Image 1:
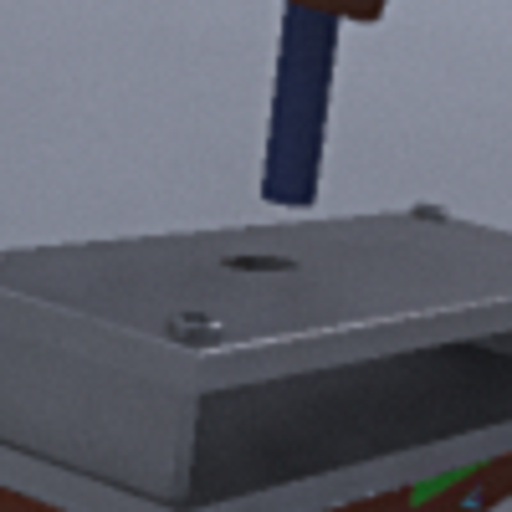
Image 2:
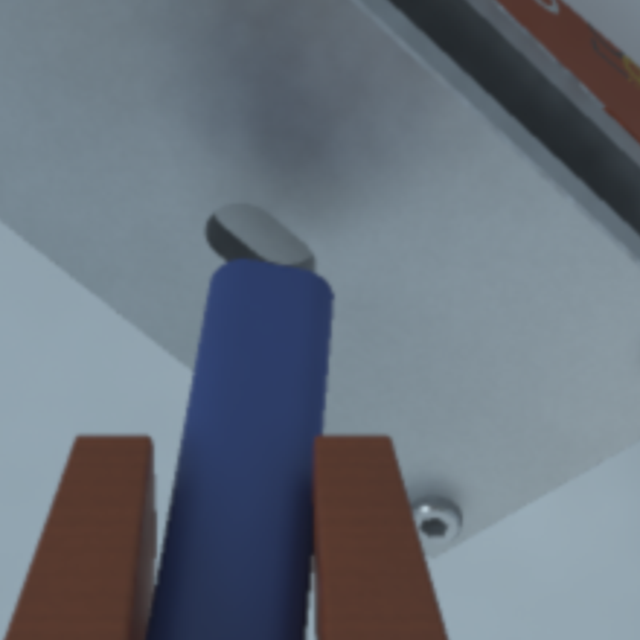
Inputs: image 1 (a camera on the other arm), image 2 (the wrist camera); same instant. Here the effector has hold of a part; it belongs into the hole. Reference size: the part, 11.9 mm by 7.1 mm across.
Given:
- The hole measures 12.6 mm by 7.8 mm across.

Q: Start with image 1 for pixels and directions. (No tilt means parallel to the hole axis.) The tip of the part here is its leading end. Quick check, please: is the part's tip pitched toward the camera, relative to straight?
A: No
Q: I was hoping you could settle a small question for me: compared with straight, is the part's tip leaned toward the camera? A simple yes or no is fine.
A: No
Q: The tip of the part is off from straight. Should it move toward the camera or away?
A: toward
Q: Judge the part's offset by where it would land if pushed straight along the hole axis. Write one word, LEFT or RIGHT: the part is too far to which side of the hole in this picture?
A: RIGHT
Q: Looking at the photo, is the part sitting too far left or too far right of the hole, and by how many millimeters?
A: Too far right, 3 mm
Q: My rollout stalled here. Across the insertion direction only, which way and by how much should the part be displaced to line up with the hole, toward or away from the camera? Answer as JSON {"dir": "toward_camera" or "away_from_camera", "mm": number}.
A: {"dir": "away_from_camera", "mm": 2}
